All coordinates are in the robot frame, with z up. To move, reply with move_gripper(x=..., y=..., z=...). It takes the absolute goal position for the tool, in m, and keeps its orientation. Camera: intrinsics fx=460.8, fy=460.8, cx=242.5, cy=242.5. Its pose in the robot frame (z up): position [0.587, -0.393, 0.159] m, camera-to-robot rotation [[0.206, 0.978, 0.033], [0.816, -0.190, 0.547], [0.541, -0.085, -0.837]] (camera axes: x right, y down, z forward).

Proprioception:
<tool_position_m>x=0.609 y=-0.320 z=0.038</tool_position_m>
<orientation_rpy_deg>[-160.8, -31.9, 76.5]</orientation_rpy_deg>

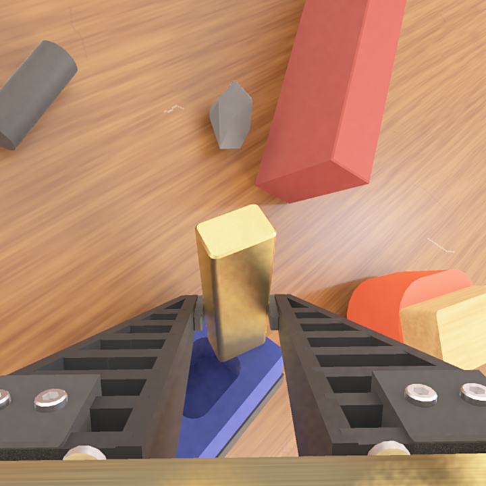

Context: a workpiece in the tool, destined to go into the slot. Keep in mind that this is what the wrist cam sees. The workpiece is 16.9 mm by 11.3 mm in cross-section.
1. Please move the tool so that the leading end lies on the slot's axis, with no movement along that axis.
move_gripper(x=0.616, y=-0.335, z=0.037)
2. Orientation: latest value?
[-160.8, -31.9, 76.5]
